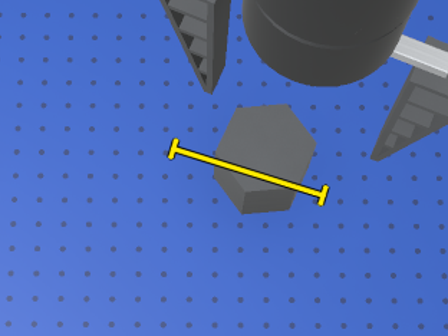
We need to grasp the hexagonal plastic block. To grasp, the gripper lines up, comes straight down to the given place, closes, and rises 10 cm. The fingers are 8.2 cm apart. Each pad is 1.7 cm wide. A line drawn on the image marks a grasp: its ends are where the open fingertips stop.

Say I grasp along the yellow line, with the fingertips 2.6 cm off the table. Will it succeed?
Yes
